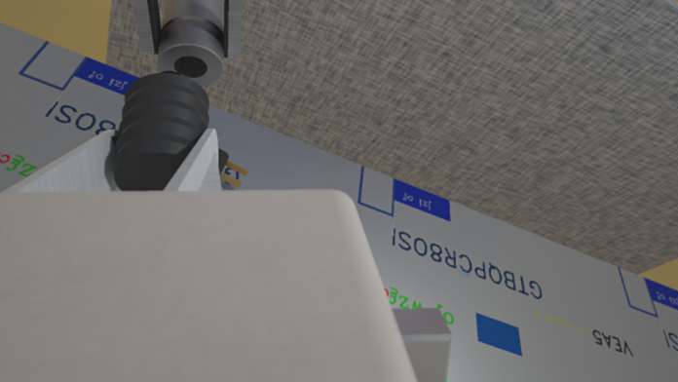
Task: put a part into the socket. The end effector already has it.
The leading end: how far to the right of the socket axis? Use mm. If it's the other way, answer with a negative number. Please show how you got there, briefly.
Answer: Leading end at [169, 82], socket at [190, 67]
Gap along the axis ≈ 6.3 mm
Pushed straight in, it lands at [171, 68]
Its miss has a component of 19.3 px left
Scale that way ≈ 2.84 px/mm
Offset = 19.3 / 2.84 = 6.8 mm
Answer: -6.8
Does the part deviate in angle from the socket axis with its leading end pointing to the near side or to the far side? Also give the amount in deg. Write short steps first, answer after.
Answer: Leading end at [169, 82]
30 mm back along its center line: [163, 145]
If it were straight, that would be at [161, 154]
The difference has a component of 7.8 px to the near side
At about 1.61 px/mm, that's 7.8 / 1.61 = 4.8 mm
Its rear end leans asin(4.8 / 30) = 9° that way, so its leading end points to the far side
Answer: 9° to the far side
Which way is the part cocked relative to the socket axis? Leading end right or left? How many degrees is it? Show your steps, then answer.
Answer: Leading end at [169, 82]
30 mm back along its center line: [163, 145]
If it were straight, that would be at [161, 154]
The difference has a component of 1.3 px right
At about 3.26 px/mm, that's 1.3 / 3.26 = 0.4 mm
Its rear end leans asin(0.4 / 30) = 1° that way, so its leading end points left
Answer: 1° left
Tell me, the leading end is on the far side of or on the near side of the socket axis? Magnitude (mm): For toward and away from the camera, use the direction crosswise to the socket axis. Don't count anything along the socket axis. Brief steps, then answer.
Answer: Leading end at [169, 82], socket at [190, 67]
Gap along the axis ≈ 6.3 mm
Pushed straight in, it lands at [171, 68]
Its miss has a component of 3.6 px to the far side
Scale that way ≈ 1.8 px/mm
Offset = 3.6 / 1.8 = 2.0 mm
Answer: 2.0 mm to the far side
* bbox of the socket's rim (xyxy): [173, 56, 207, 77]
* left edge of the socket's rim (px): [173, 65]
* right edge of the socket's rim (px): [207, 69]
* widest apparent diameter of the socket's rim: 34 px
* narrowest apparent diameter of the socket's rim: 22 px
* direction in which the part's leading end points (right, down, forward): [-0.11, -0.75, 0.66]
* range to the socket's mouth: 17.8 cm
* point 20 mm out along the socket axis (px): [187, 112]
